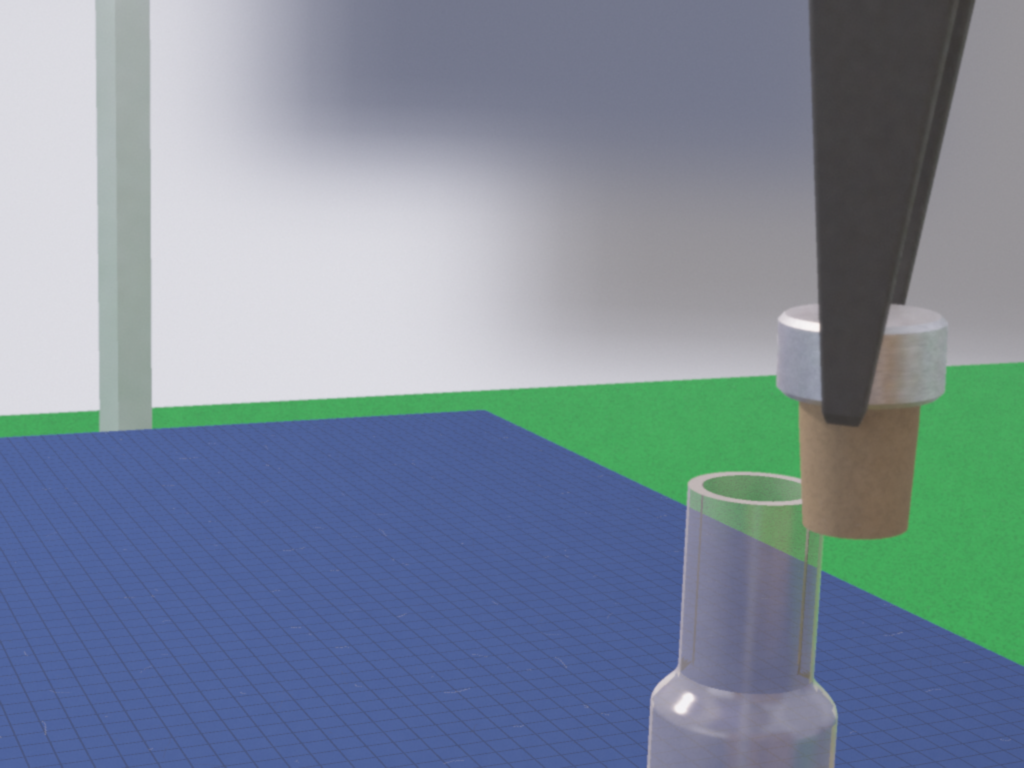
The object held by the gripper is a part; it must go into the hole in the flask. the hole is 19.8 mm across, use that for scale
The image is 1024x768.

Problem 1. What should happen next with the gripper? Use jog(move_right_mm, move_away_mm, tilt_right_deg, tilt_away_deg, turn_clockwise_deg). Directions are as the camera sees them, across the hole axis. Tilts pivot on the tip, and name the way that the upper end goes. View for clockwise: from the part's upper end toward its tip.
jog(-16.9, 29.7, 2, 1, 0)
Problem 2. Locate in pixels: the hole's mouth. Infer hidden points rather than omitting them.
(756, 488)
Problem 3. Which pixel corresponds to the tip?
(854, 524)
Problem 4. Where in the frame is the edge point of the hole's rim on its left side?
(702, 483)
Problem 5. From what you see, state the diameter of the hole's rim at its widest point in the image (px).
110
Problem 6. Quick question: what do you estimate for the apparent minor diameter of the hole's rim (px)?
26
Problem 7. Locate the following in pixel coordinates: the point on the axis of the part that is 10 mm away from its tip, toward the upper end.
(857, 464)
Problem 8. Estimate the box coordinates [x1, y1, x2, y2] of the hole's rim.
[702, 475, 811, 501]
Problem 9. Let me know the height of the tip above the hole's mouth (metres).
0.002
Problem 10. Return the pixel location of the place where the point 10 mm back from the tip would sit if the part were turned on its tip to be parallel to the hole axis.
(859, 464)
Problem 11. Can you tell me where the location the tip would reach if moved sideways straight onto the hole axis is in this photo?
(757, 475)
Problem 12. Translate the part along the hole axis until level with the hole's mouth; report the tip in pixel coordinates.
(853, 538)
